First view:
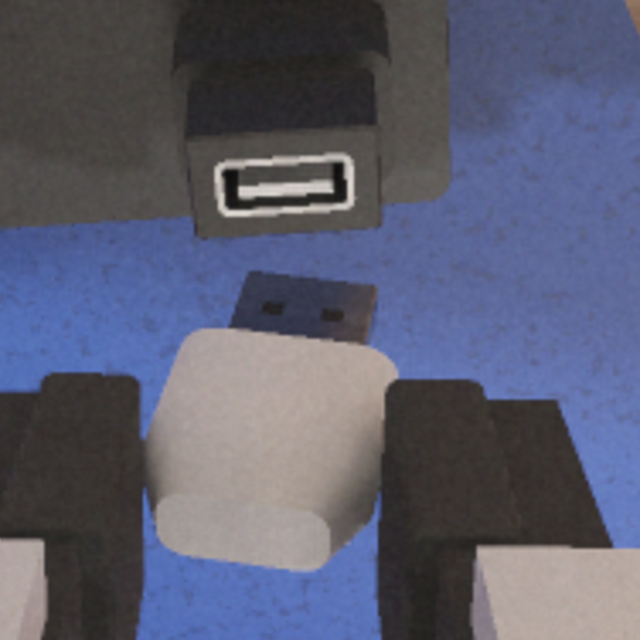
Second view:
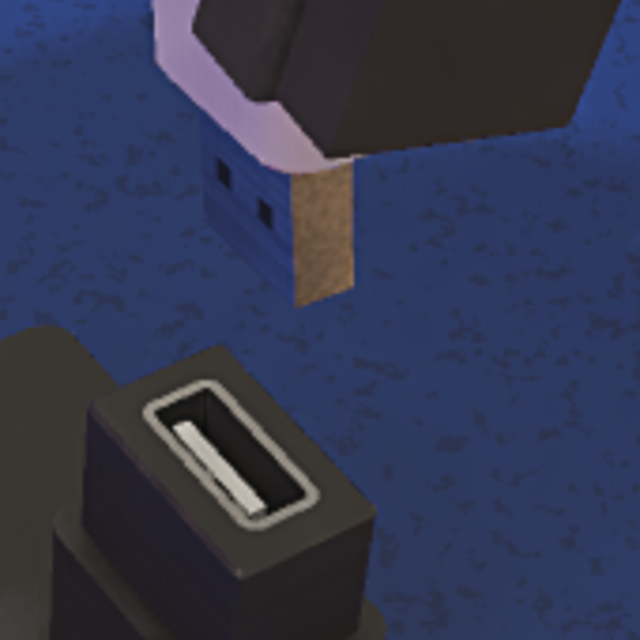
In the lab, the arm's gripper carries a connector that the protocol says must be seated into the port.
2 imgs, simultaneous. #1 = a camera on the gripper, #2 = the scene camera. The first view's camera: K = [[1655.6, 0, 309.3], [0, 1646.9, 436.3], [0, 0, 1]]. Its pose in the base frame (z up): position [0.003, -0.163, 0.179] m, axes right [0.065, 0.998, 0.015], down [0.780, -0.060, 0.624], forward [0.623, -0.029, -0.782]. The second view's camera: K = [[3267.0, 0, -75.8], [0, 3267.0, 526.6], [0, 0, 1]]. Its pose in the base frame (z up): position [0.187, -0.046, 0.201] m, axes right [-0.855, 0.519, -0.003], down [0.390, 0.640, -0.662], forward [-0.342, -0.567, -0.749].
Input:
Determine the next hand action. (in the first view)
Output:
Tilt the connector's rear end 10° right, pivoting on its leading end. Turn it 5° counterclockwise, as seen from its rear end. Shift the connector 2 mm left and 1 mm away from the camera. Then guide it straight in.

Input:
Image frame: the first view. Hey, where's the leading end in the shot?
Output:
(312,296)

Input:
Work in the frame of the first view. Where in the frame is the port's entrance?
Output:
(284,185)

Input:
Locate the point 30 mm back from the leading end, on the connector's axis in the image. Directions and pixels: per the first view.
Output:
(248,513)

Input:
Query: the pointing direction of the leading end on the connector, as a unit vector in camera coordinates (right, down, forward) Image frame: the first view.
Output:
[0.17, -0.63, 0.76]

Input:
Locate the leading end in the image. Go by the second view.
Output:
(278,255)

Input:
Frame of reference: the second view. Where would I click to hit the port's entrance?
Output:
(229,453)

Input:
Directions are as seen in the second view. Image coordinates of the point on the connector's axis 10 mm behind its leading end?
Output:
(273,125)

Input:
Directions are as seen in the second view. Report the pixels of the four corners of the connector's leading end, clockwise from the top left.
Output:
(202,222), (262,201), (355,289), (294,312)

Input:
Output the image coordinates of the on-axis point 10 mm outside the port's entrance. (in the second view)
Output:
(239,354)

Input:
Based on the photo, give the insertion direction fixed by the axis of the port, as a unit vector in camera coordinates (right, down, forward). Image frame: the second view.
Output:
[0.00, 0.66, 0.75]

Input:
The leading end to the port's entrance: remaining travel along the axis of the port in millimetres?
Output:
21 mm

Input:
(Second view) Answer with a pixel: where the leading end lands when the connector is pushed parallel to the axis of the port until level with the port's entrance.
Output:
(254,474)

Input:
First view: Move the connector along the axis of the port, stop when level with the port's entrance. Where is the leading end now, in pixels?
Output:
(309,180)

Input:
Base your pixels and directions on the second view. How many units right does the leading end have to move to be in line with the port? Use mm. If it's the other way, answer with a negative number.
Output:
-2

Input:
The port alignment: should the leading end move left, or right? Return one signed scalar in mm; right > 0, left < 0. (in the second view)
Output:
-2
